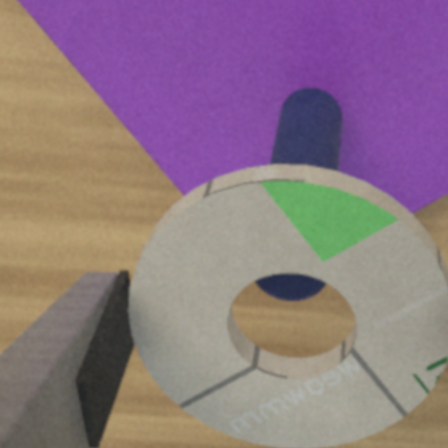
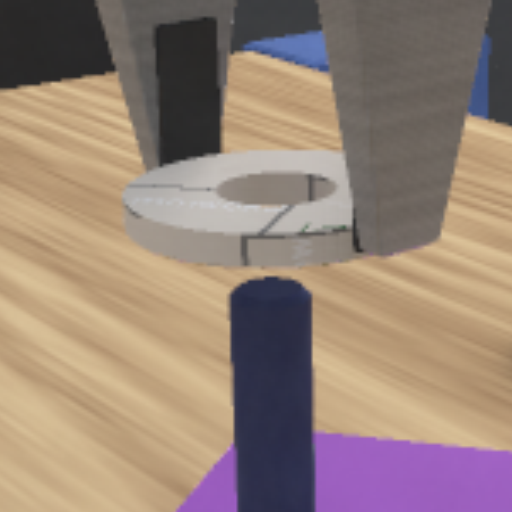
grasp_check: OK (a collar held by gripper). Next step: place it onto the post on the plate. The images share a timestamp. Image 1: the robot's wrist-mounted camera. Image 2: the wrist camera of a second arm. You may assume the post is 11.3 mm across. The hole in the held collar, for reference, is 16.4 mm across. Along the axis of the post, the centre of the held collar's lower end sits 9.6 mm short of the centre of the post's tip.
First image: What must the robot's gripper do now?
It's lined up and straight, so guide it straight on.
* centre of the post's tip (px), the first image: (289, 271)
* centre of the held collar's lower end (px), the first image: (294, 307)
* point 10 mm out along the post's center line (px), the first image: (283, 312)
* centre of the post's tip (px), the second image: (269, 287)
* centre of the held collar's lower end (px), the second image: (277, 221)
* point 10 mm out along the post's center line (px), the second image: (267, 217)
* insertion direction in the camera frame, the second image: [0.01, 0.93, 0.37]
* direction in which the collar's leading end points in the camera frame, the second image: [0.01, 0.93, 0.36]
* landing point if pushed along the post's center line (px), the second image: (279, 289)
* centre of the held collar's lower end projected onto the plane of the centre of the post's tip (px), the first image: (299, 268)
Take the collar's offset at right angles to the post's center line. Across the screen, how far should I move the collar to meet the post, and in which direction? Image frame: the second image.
1 mm to the left
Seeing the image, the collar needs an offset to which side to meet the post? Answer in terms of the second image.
The left
